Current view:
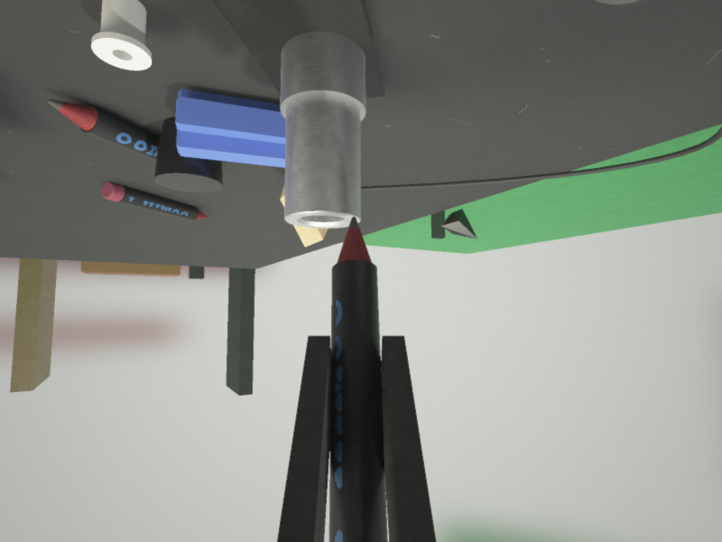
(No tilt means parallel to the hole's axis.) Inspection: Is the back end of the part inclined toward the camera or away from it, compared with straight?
The back end is inclined 18.7° toward the camera.
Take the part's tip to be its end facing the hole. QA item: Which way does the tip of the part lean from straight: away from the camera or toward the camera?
The tip leans 18.7° away from the camera.
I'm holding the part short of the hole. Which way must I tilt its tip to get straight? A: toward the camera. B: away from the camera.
A
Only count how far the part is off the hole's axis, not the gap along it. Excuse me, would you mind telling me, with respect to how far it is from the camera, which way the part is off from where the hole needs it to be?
Too near the camera
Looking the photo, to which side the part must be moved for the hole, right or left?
Left
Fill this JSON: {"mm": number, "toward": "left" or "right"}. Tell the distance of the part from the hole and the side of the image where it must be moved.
{"mm": 10.5, "toward": "left"}
